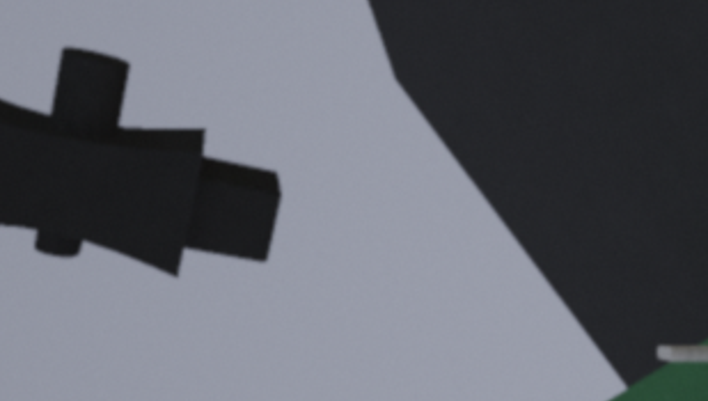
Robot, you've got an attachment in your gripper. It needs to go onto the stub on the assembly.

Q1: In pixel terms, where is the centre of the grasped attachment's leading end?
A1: (272,216)
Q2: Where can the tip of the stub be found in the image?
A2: (664,353)
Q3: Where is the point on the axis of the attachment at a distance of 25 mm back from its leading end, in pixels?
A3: (33,169)
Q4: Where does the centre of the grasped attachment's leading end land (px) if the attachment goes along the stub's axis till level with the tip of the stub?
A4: (647,236)
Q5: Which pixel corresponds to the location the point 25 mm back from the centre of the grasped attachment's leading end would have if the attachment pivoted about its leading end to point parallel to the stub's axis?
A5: (31,202)
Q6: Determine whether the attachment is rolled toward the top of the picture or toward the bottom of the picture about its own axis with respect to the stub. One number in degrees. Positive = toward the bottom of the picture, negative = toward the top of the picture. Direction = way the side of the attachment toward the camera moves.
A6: +17
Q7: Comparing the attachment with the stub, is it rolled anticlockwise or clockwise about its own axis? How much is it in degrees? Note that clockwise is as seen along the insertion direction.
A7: Clockwise, 17°
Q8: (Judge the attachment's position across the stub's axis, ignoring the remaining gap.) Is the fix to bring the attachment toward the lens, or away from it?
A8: Toward the lens, 8.2 mm.
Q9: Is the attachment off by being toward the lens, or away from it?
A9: Away from the lens, 8.2 mm.
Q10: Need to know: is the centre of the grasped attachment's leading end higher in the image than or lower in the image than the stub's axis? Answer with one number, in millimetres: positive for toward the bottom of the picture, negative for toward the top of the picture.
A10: -15.7
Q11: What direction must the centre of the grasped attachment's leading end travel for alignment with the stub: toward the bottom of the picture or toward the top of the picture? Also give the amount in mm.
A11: Down, 15.7 mm
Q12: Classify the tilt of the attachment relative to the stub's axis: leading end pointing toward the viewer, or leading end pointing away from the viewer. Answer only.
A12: Away
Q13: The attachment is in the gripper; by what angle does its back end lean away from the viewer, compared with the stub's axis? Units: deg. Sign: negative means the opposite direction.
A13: -3
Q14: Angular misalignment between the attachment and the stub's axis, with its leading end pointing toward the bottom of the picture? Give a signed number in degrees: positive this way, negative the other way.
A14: +8
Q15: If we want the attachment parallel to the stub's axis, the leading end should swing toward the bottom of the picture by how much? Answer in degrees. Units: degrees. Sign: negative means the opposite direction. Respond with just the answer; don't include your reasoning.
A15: -8
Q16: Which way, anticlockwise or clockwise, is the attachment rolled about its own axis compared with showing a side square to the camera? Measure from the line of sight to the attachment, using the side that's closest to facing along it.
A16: Clockwise
